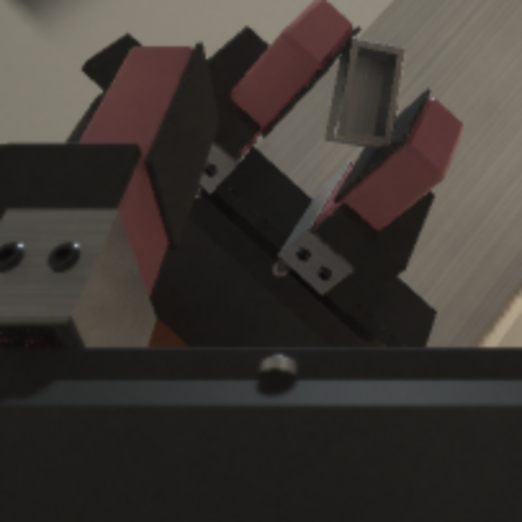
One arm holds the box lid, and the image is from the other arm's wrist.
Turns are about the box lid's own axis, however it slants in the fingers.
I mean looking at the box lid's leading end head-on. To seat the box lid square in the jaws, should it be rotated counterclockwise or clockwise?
Clockwise
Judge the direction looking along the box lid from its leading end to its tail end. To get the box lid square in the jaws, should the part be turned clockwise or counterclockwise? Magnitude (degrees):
Clockwise, 31 degrees
